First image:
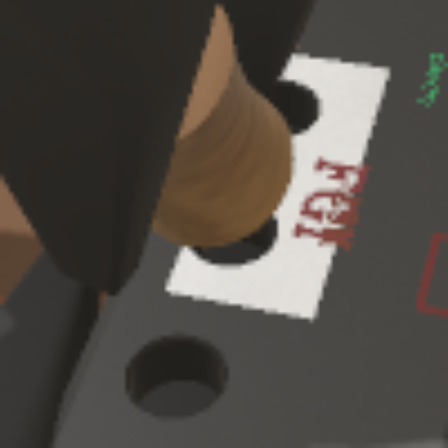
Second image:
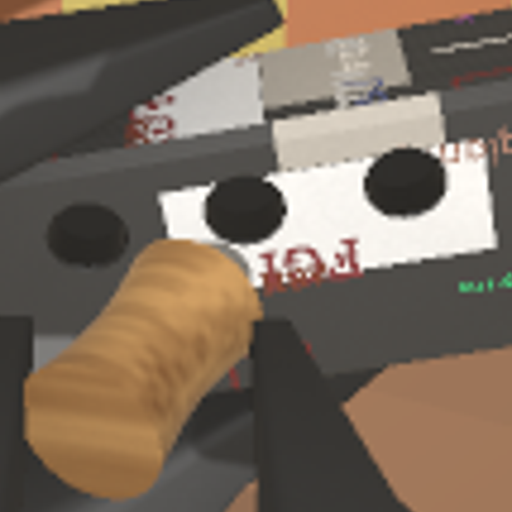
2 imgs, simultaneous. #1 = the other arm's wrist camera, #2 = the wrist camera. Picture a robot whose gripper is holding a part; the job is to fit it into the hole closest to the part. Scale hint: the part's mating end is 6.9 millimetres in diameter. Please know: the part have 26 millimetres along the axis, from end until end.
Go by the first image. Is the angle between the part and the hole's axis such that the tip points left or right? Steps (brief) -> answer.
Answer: Tip at [226, 187]
10 mm back along its center line: [195, 143]
If it were straight, that would be at [220, 96]
The difference has a component of 28.1 px left
At about 13.16 px/mm, that's 28.1 / 13.16 = 2.1 mm
Its tail end leans asin(2.1 / 10) = 12° that way, so its tip points right
Answer: Right
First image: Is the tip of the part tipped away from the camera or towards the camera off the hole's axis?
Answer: Away
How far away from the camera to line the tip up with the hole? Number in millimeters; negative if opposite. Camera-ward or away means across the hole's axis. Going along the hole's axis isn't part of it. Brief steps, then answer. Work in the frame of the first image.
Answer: The first image: tip at [226, 187], hole at [231, 230]
The second image: tip at [219, 270], hole at [244, 210]
Let g be the gap along the axis, d the offset away from the first image's camera, and s the offset to the right in the first image
s ≈ -0.2 mm
In the first image it looks 3.5 mm out along the axis: 0.68 g + 0.73 d = 3.5
In the second image it looks 5.4 mm out along the axis: 0.54 g - 0.35 d + 0.77 s = 5.4
Solving: g = 8.4 mm, d = -3.0 mm
Answer: 3.0
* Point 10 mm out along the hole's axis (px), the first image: [226, 146]
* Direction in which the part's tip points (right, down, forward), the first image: [0.21, 0.43, 0.88]
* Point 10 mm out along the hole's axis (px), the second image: [249, 269]
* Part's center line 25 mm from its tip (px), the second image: [93, 427]
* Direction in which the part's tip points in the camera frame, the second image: [0.47, -0.45, 0.76]
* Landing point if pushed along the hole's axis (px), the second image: [217, 222]
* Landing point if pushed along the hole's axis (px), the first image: [231, 256]
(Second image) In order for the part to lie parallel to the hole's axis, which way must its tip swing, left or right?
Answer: Left
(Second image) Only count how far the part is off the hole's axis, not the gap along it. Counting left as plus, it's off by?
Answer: 2.8 mm
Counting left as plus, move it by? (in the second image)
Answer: -2.8 mm
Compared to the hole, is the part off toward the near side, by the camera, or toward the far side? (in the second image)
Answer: Toward the far side, 1.1 mm.
